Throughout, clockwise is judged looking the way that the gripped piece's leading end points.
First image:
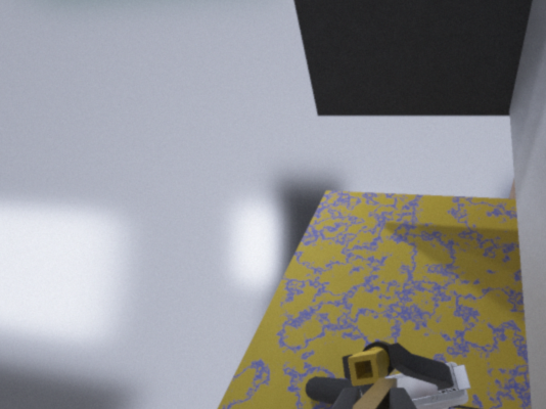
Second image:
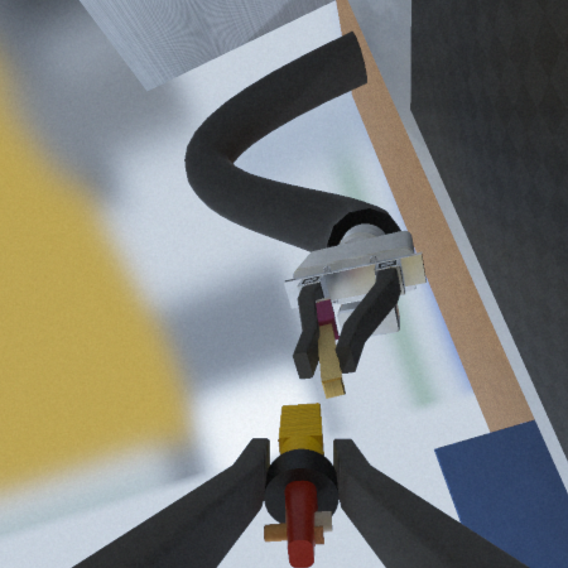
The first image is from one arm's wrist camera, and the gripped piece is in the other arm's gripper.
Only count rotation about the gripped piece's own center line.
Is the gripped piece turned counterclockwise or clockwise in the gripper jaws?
counterclockwise

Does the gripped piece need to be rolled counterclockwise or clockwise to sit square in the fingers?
clockwise
